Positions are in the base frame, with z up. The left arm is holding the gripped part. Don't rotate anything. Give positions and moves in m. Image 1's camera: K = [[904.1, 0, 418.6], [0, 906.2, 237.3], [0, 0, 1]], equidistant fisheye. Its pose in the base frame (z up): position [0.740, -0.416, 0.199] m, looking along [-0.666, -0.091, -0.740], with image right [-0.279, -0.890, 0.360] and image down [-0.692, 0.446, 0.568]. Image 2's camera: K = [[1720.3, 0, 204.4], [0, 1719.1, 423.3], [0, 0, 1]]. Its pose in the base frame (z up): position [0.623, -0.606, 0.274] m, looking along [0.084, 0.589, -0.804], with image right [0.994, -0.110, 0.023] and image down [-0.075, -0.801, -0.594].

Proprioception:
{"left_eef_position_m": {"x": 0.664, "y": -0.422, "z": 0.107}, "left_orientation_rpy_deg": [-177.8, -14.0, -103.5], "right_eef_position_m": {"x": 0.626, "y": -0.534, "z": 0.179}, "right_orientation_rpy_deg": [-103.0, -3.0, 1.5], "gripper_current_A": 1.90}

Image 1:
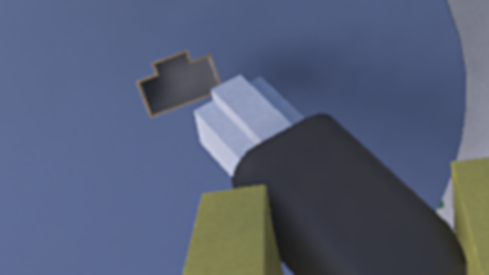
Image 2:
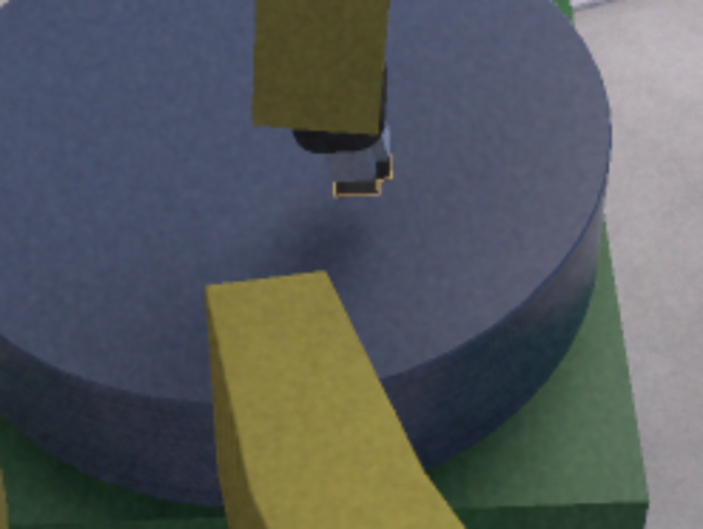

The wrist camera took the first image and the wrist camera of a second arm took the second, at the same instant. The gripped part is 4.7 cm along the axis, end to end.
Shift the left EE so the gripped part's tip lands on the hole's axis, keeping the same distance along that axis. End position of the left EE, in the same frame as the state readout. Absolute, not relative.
{"x": 0.665, "y": -0.416, "z": 0.107}
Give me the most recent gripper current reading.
1.90 A
